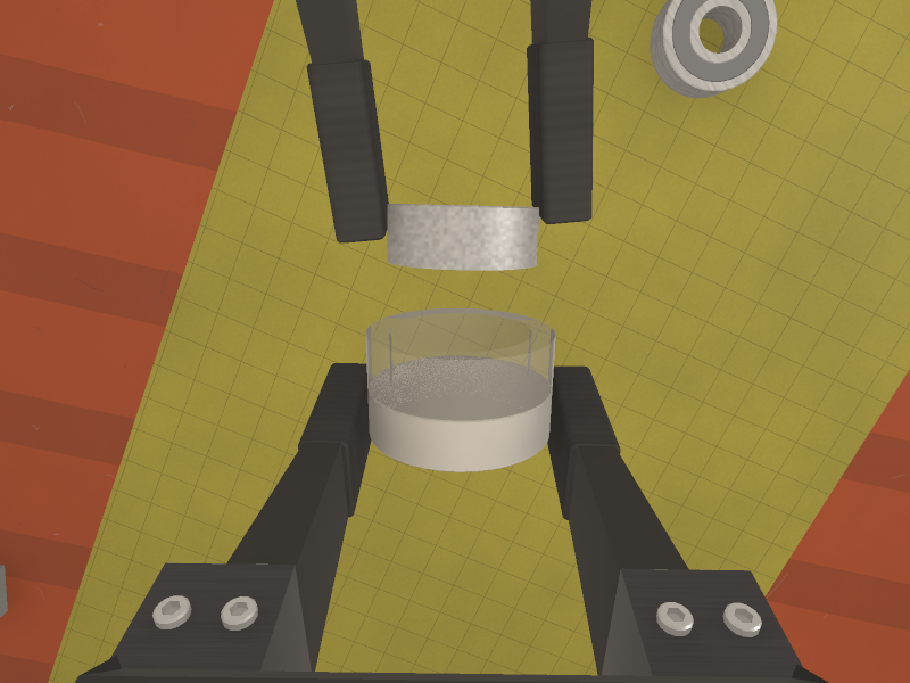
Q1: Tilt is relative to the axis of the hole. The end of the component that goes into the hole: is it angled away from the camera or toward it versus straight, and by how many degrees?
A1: Toward the camera, 4°

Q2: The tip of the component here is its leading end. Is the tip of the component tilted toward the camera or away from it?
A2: toward

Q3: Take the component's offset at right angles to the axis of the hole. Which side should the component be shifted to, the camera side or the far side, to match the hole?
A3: The far side, 3 mm.
